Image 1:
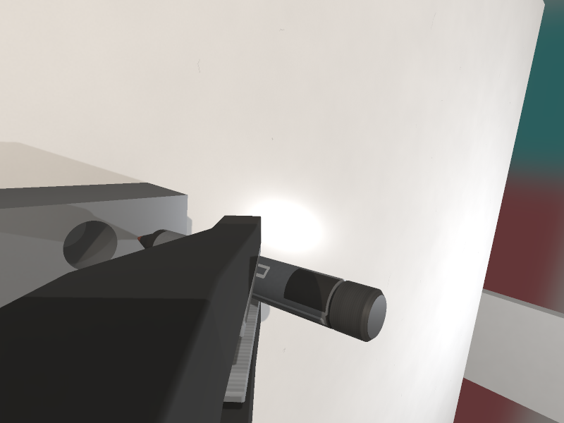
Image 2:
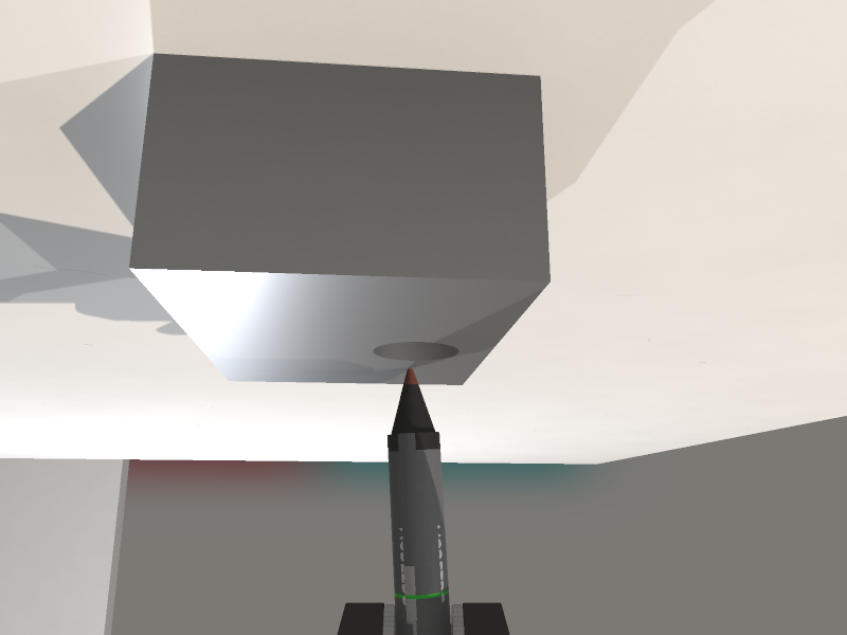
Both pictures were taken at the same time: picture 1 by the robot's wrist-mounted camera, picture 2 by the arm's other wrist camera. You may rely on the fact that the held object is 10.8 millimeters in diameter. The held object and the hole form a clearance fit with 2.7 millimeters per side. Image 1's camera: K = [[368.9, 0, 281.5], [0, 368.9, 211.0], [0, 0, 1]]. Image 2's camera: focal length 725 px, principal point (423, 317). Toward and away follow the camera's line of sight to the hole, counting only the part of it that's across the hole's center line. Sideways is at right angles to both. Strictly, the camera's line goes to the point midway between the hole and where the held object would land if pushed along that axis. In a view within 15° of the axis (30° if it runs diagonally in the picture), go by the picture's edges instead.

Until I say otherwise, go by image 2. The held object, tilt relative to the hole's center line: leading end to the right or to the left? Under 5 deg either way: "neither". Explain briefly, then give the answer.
Leading end at (410, 368)
50 mm back along its center line: (423, 622)
If it were straight, that would be at (408, 626)
The difference has a component of 14.6 px to the right
At about 5.17 px/mm, that's 14.6 / 5.17 = 2.8 mm
Its rear end leans asin(2.8 / 50) = 3° that way, so its leading end points to the left
Answer: neither

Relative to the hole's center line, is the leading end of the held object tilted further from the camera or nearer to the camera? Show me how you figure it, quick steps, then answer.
If it were straight, the held object would be seen about 79° from end-on
It's seen about 83° from end-on
Its rear end leans 83 - 79 = 4° further from the camera, so its leading end points nearer to the camera
Answer: Nearer

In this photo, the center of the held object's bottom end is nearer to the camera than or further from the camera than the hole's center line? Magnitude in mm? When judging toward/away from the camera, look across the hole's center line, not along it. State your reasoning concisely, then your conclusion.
Image 2: leading end at (410, 368), hole at (415, 351)
Image 1: leading end at (138, 238), hole at (91, 245)
Let g be the gap along the axis, d the offset away from image 2's camera, and s the offset to the right in image 2
s ≈ -1.2 mm
In image 2 it looks 3.6 mm out along the axis: 0.98 g + 0.22 d = 3.6
In image 1 it looks -10.5 mm across the axis (down is positive): -0.74 d - 0.68 s = -10.5
Solving: g = 0.2 mm, d = 15.3 mm
Answer: 15.3 mm further
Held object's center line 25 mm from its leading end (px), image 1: (183, 252)
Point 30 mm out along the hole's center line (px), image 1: (136, 275)
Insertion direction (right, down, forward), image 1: [-0.73, -0.20, 0.65]
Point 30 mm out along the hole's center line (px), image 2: (415, 516)
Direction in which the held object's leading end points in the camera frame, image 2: [-0.06, -0.98, 0.19]
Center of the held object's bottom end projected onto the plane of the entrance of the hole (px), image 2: (410, 368)
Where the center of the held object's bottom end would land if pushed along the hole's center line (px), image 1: (138, 238)

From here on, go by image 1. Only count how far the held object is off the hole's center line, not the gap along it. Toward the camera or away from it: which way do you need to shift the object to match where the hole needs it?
Toward

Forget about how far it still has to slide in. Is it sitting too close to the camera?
No

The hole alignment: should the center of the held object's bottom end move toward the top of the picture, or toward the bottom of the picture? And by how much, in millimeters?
9.6 mm down
